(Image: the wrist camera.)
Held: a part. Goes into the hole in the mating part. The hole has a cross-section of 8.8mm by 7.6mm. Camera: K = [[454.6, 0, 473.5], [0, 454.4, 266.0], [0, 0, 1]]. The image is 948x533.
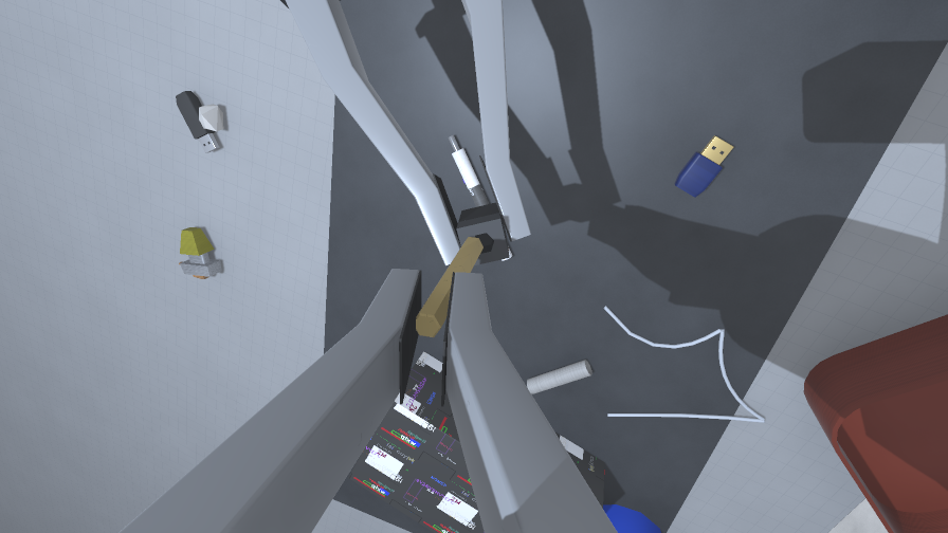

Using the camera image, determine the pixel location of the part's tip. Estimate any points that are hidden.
(473, 245)
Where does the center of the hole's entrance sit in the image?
(483, 243)
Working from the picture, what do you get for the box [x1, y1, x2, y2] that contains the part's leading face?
[464, 237, 481, 253]
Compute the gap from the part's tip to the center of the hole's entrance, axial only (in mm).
0.8 mm
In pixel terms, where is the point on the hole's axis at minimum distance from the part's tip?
(483, 244)
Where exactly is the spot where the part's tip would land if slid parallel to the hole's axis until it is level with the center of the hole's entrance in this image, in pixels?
(473, 245)
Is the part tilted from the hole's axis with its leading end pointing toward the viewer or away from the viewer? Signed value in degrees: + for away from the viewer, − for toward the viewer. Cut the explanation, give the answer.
-7
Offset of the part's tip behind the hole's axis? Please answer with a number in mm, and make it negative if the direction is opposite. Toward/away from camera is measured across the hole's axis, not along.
1.0
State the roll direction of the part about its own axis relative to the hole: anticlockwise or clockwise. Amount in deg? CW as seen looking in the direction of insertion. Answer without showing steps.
Clockwise, 17°
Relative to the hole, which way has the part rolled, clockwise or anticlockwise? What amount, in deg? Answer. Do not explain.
Clockwise, 17°
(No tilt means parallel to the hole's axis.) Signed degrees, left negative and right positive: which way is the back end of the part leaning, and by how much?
-10°
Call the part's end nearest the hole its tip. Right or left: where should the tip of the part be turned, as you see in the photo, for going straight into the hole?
left
